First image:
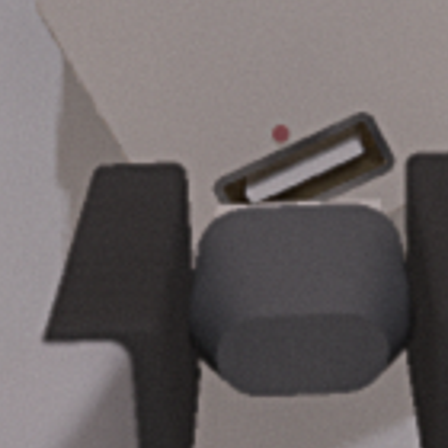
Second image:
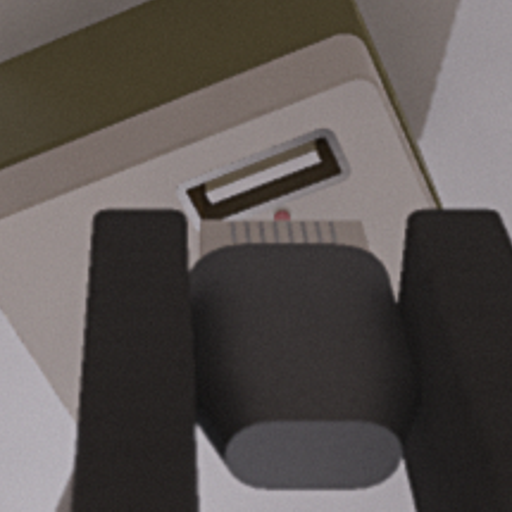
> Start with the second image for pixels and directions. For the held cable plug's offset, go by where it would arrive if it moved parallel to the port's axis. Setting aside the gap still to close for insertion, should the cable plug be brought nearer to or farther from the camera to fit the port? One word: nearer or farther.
farther
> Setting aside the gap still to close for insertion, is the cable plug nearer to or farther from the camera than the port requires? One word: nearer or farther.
nearer
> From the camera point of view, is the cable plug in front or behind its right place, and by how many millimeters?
In front, 0.7 mm
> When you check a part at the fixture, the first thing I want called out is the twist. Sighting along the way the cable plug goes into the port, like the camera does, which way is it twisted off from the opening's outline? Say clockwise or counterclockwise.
clockwise
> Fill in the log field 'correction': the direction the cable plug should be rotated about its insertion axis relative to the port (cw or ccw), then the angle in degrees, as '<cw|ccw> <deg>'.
ccw 25
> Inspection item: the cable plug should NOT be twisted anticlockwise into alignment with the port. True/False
False
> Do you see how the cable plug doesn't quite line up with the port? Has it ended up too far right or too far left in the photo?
It's ended up too far right.
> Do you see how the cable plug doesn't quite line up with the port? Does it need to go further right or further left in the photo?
It needs to go further left.
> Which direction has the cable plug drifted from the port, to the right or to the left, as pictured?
It has drifted to the right.
